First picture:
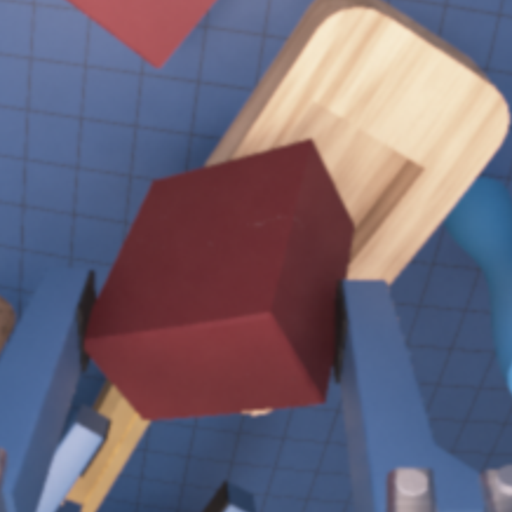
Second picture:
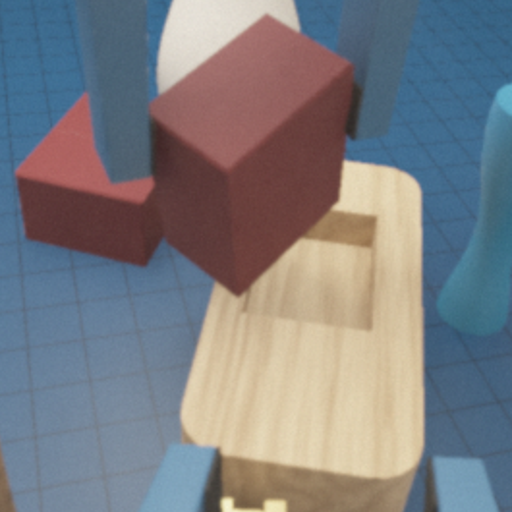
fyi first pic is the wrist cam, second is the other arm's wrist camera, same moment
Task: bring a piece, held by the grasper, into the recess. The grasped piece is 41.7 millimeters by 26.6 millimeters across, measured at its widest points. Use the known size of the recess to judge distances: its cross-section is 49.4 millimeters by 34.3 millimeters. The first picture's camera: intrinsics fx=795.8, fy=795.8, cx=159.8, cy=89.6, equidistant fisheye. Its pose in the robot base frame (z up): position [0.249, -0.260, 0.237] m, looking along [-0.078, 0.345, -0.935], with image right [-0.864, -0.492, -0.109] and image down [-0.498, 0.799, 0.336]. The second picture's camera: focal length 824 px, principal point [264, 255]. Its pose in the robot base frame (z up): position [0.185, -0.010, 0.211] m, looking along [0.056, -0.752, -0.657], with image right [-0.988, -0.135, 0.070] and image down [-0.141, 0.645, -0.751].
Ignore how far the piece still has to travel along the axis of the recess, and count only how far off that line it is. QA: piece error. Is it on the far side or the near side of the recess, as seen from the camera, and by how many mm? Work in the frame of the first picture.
Near side, 10.1 mm
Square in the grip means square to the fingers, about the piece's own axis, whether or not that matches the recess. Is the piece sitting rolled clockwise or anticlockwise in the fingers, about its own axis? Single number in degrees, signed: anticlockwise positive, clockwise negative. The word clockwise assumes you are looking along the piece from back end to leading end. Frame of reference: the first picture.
+27
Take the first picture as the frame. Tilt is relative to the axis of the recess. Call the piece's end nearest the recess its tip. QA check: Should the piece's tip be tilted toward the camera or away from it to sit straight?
The tip should be tilted 12° away from the camera.
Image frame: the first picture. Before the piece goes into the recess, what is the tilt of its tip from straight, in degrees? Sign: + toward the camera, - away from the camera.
+12°
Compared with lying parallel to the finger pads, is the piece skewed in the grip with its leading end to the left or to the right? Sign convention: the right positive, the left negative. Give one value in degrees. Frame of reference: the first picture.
+10
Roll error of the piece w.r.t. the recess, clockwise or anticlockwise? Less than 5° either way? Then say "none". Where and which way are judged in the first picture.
Clockwise
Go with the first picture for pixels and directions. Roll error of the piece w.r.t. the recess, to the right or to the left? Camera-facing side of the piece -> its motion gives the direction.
Right
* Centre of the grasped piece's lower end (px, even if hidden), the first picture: [253, 201]
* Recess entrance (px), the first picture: [315, 211]
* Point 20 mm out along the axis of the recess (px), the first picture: [320, 251]
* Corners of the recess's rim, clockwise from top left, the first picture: [313, 100], [425, 168], [314, 307], [207, 250]
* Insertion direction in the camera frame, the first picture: [0.11, -0.34, 0.94]
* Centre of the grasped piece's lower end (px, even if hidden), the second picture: [254, 222]
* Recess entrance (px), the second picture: [315, 260]
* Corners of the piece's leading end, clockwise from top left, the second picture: [169, 243], [268, 156], [336, 202], [238, 296]
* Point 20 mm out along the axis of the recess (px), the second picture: [323, 204]
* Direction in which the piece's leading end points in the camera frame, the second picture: [0.01, 0.54, 0.84]
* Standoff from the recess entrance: 11.3 mm
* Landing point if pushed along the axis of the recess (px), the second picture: [251, 253]
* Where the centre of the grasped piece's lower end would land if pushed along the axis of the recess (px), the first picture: [253, 180]
